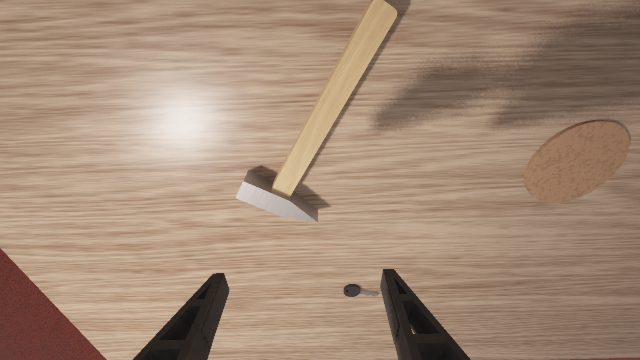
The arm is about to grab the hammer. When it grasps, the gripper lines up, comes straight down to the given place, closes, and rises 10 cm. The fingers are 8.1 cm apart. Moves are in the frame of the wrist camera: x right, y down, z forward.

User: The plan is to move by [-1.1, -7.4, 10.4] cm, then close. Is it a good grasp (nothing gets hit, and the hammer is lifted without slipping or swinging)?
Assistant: Yes

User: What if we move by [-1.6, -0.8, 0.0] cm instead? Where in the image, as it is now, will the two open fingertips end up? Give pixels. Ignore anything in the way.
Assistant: [196, 266] and [350, 262]

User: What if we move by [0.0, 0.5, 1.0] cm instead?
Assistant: [233, 283] and [376, 280]

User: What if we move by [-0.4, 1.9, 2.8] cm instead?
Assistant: [237, 294] and [364, 291]

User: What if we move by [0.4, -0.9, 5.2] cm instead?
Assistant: [258, 241] and [369, 238]

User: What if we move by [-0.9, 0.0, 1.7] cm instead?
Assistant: [222, 270] and [359, 267]

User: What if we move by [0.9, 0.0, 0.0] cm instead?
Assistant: [243, 281] and [398, 278]

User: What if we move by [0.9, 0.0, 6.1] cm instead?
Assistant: [268, 249] and [373, 247]

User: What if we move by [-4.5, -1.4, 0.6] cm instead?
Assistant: [148, 251] and [296, 247]
